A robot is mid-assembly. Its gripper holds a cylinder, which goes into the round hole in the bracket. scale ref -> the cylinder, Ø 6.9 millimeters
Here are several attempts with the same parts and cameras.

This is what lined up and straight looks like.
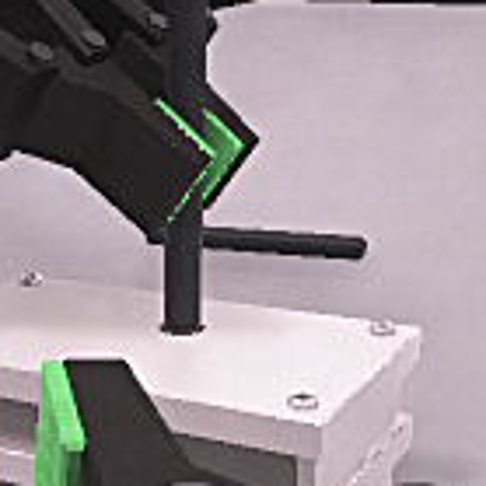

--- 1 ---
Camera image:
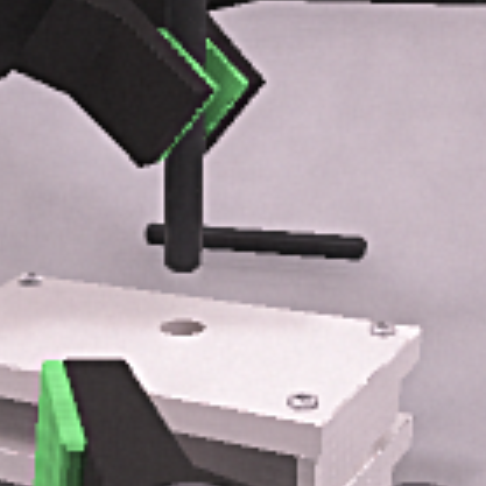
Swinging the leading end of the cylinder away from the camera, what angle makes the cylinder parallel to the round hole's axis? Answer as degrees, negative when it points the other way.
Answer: -0.2

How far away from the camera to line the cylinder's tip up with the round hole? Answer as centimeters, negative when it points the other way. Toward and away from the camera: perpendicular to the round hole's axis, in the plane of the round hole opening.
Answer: 0.0
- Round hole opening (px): [182, 327]
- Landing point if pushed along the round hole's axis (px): [182, 327]
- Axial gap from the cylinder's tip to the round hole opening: 1.2 cm

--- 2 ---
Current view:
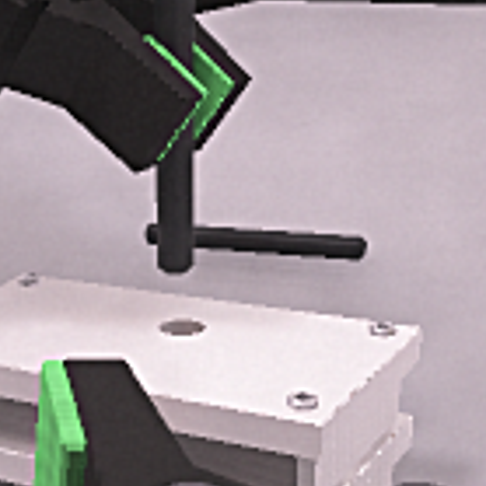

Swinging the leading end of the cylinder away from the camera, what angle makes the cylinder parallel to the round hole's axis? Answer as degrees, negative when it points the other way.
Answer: 0.6

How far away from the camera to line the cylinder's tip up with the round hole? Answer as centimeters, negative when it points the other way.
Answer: -0.2
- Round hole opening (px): [182, 327]
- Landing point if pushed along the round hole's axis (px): [175, 323]
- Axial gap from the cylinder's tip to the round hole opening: 1.1 cm
